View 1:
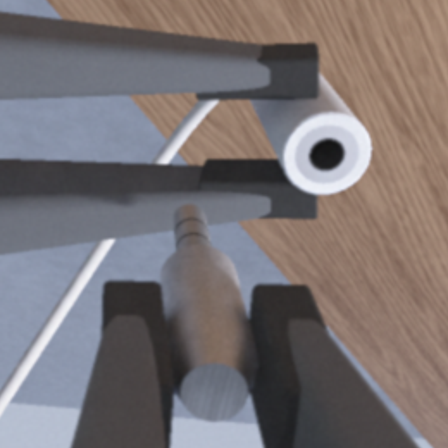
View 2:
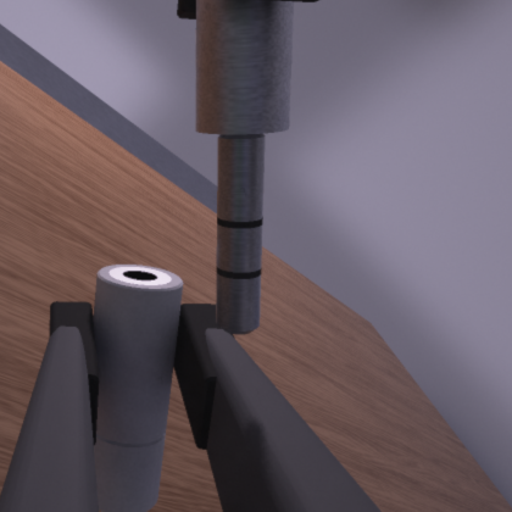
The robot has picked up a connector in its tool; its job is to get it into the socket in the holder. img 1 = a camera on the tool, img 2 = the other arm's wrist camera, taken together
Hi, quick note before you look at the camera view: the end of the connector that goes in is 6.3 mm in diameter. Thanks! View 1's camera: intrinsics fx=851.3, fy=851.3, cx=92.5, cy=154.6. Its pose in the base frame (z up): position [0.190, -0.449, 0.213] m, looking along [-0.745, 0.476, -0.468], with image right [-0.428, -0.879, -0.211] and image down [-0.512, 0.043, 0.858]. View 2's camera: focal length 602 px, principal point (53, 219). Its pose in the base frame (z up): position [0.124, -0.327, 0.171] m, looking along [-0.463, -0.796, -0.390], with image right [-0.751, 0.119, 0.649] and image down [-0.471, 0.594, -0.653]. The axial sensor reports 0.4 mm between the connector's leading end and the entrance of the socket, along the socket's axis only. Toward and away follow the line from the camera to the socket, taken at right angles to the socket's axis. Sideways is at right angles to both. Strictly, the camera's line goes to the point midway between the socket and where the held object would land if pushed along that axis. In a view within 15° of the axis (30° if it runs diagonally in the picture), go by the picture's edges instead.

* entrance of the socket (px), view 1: (326, 154)
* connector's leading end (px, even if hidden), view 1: (189, 217)
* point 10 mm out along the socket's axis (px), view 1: (340, 176)
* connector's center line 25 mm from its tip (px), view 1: (196, 268)
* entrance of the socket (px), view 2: (140, 275)
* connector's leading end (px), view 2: (237, 328)
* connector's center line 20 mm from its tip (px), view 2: (240, 199)
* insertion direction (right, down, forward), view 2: [-0.07, 0.98, 0.20]
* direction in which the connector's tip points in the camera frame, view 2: [0.05, 0.97, 0.24]
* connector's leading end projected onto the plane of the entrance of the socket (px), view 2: (237, 331)
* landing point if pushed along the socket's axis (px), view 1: (188, 216)
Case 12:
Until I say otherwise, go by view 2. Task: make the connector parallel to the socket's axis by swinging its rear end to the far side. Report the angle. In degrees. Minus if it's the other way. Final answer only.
+4
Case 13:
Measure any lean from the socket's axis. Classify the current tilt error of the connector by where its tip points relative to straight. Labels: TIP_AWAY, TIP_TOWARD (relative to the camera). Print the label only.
TIP_AWAY
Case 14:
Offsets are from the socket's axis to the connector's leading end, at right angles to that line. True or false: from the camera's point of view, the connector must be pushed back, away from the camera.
True
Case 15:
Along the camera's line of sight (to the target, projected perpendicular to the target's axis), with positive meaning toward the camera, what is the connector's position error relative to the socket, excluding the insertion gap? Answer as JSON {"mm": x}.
{"mm": 22.9}
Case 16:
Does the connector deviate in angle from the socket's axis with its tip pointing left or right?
right
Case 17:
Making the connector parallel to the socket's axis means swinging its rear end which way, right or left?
right
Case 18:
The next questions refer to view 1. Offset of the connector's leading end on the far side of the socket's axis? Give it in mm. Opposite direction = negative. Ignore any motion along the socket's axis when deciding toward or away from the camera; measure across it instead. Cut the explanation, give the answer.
+1.8
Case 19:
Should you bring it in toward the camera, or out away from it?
In toward the camera
